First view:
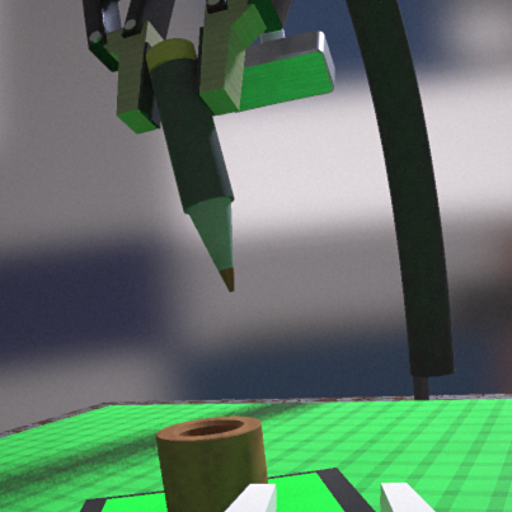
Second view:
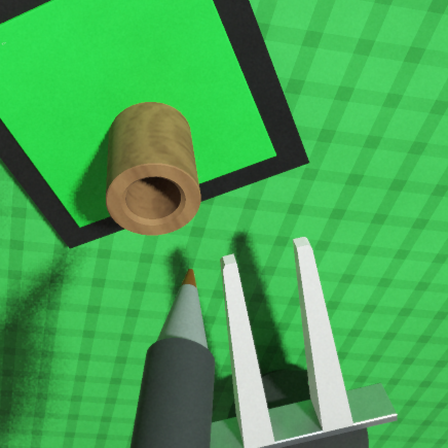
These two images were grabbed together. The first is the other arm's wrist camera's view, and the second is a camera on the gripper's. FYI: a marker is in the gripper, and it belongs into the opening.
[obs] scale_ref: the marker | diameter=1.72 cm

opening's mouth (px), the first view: [208, 427]
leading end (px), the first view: [232, 291]
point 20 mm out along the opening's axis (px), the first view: [200, 364]
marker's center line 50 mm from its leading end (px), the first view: [194, 148]
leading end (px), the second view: [190, 270]
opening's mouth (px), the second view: [153, 201]
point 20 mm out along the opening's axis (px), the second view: [155, 242]
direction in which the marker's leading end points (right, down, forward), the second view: [0.14, -0.57, 0.81]
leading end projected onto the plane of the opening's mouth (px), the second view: [180, 179]
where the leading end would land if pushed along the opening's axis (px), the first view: [246, 419]

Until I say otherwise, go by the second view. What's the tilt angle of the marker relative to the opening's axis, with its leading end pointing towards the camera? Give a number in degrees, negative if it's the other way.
-1

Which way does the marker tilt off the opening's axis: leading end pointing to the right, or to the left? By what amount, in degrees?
right, 10 degrees

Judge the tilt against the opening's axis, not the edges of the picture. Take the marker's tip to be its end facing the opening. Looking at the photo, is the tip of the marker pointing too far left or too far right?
It's pointing too far right.

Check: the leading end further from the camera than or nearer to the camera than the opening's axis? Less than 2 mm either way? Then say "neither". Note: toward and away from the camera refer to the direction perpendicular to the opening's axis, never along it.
nearer

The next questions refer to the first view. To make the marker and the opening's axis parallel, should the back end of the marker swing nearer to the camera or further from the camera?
nearer

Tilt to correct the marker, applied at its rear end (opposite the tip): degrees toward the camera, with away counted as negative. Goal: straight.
4°
